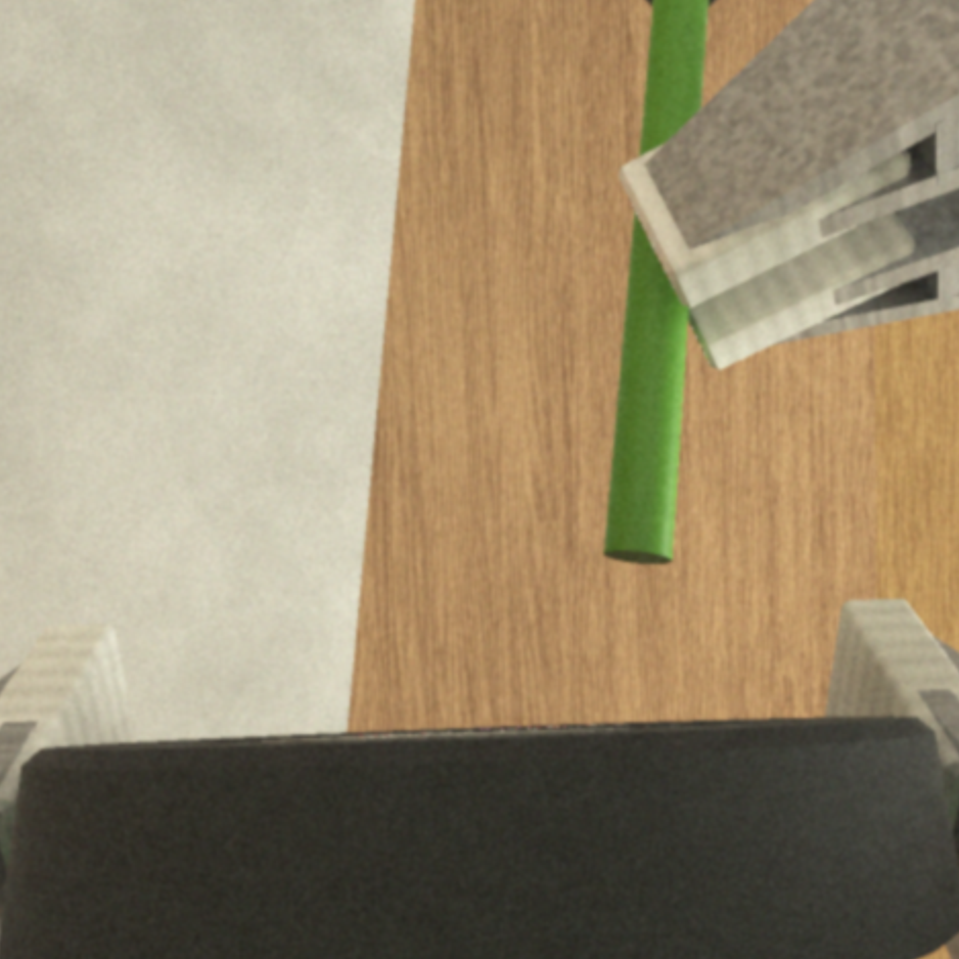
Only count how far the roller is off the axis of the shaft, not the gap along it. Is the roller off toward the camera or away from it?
toward
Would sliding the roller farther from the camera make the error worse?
No
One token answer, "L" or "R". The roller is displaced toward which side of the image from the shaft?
L
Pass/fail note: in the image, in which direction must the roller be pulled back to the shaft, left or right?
Right
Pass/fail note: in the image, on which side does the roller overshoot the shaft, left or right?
Left
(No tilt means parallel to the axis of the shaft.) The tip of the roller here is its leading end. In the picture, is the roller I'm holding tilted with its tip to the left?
Yes
